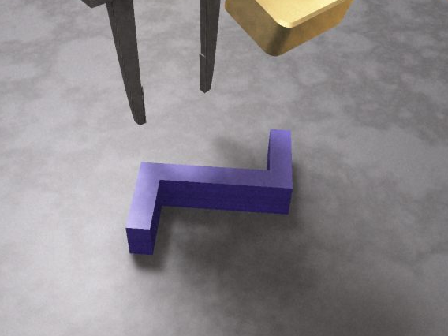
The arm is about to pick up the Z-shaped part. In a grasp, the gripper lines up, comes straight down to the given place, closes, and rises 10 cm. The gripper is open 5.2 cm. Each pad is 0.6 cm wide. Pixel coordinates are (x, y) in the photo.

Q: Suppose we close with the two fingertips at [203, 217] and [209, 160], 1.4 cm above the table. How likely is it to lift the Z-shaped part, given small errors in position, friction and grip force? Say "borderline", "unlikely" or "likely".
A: likely
